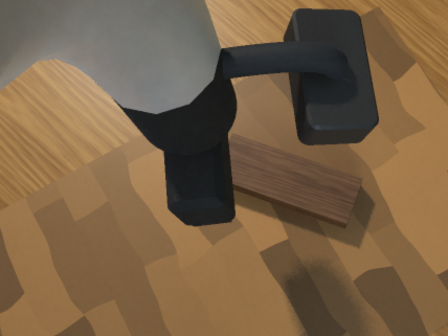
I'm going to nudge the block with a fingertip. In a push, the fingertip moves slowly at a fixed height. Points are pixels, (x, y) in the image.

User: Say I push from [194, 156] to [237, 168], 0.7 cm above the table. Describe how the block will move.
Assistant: It slides along with almost no turn.
